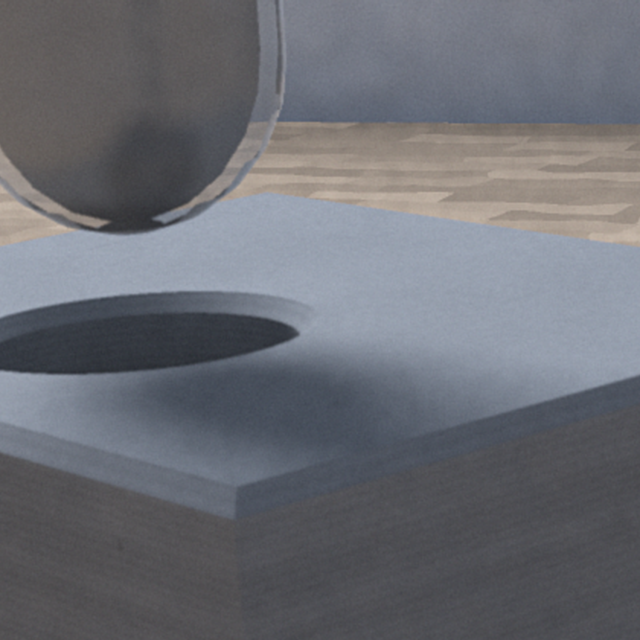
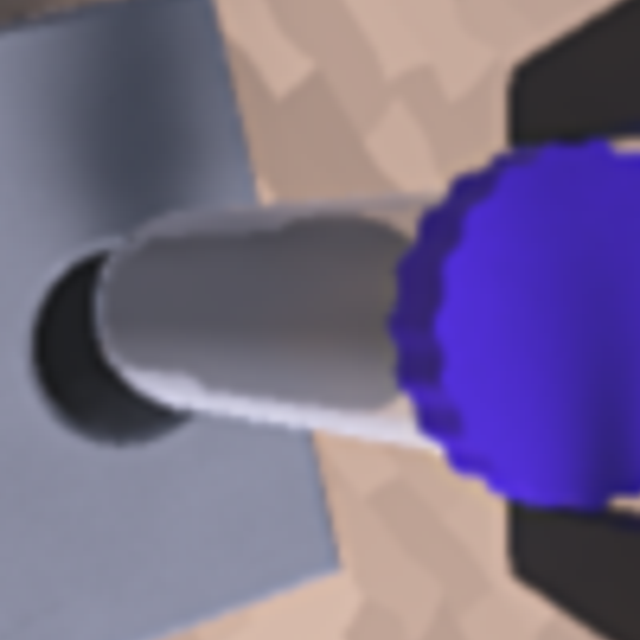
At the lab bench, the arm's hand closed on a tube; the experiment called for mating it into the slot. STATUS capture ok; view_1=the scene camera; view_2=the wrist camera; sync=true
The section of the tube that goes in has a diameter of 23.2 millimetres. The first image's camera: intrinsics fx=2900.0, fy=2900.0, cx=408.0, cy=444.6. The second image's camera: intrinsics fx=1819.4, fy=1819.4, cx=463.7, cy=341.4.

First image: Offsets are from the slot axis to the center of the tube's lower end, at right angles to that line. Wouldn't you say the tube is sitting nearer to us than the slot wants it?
Yes
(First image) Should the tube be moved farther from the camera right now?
Yes
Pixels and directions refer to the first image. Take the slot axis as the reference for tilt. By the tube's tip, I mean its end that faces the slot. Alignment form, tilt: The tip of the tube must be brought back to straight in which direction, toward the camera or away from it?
The tip must be brought back 4° toward the camera.
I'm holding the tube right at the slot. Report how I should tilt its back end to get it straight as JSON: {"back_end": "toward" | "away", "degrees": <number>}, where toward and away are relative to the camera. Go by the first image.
{"back_end": "away", "degrees": 4}
